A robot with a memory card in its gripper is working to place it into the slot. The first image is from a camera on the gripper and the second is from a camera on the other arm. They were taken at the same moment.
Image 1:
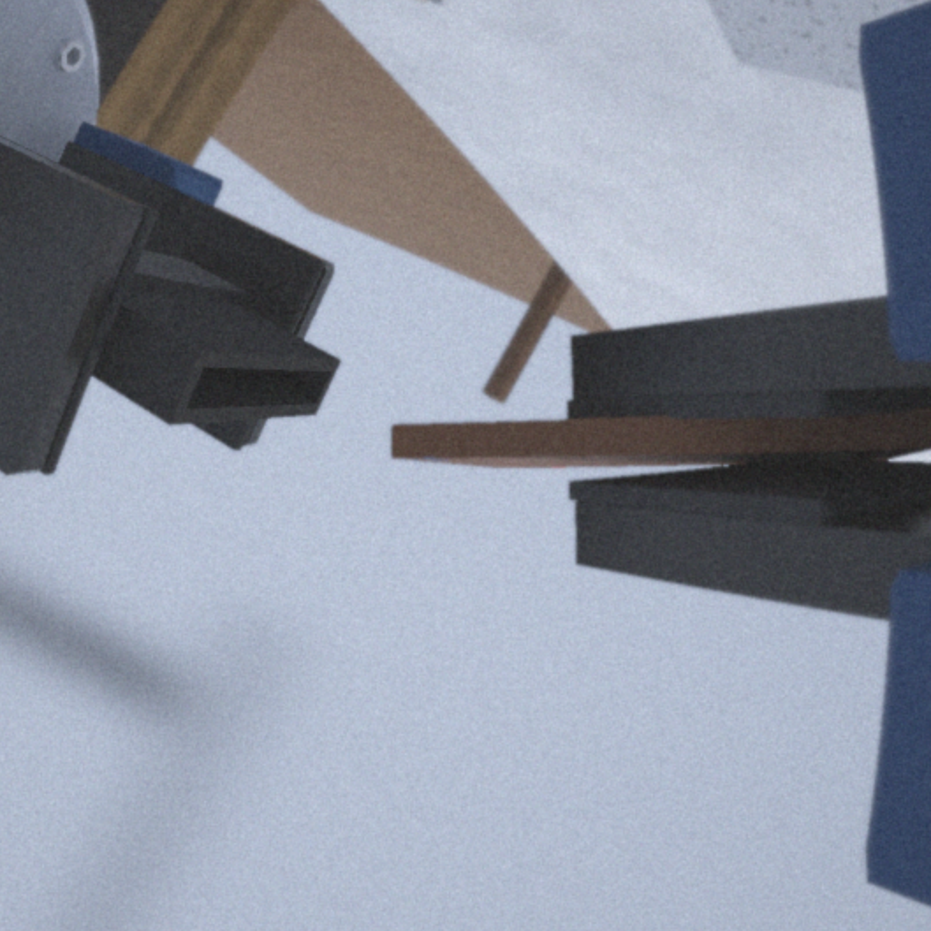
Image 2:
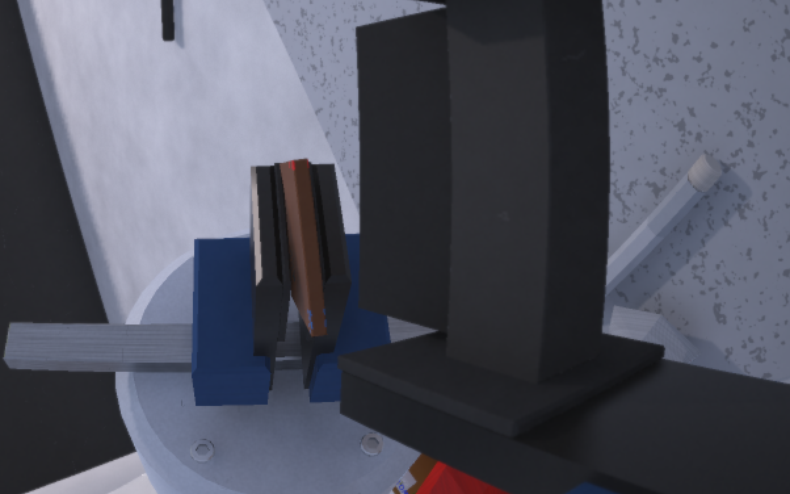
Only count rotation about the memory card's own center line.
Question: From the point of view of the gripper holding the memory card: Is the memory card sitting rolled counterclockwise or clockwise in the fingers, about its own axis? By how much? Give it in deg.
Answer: 5 deg clockwise
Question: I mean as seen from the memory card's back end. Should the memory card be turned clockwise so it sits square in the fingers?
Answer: no
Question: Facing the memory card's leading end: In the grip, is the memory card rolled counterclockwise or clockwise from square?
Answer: counterclockwise
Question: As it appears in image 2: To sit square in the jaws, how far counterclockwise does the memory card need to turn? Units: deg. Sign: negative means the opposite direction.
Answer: -5
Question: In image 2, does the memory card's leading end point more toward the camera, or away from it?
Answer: toward
